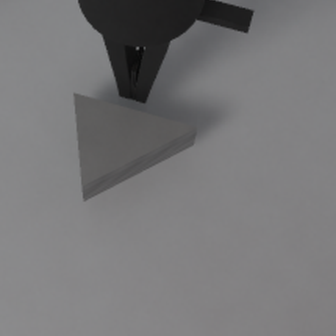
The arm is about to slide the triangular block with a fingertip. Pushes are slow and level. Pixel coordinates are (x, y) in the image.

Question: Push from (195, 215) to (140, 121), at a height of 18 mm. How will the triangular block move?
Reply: It slides, and turns counterclockwise by about 50° (seen from above).
